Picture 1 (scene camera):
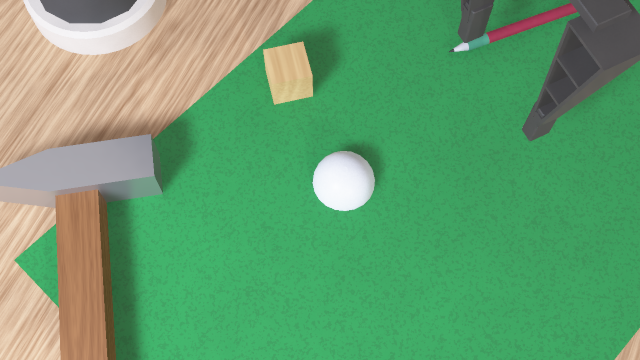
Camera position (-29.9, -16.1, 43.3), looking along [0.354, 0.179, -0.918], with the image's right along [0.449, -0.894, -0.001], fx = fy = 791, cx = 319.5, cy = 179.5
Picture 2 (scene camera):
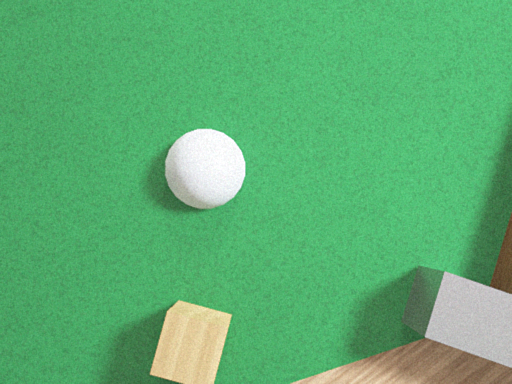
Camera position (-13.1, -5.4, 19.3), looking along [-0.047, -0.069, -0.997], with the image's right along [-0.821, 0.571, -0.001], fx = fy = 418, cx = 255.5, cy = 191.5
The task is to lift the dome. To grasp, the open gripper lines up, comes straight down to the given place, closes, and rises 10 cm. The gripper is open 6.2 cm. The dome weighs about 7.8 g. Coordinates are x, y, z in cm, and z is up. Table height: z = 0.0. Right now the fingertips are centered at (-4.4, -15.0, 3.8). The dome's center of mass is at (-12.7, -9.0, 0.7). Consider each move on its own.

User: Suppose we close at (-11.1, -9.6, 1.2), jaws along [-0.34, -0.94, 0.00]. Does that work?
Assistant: No

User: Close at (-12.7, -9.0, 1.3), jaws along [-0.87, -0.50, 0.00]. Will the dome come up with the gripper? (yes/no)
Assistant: no

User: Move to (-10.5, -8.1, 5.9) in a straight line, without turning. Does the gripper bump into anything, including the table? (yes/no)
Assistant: no
